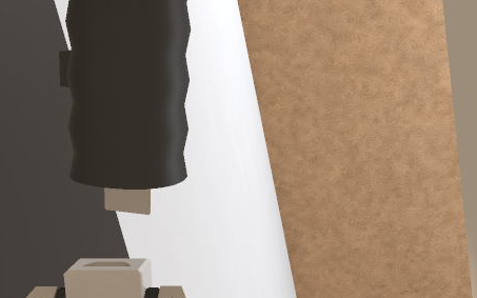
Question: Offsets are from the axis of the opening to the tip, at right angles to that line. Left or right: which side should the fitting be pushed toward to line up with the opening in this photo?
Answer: left

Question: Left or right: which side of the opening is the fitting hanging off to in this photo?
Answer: right

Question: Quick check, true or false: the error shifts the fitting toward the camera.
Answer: True

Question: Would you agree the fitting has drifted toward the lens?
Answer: Yes

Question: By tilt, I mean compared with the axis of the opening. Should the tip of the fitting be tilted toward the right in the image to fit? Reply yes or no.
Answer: yes

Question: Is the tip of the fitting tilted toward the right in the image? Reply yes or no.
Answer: no

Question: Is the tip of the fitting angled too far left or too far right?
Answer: Too far left

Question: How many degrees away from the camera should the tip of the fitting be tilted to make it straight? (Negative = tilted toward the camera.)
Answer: -3°
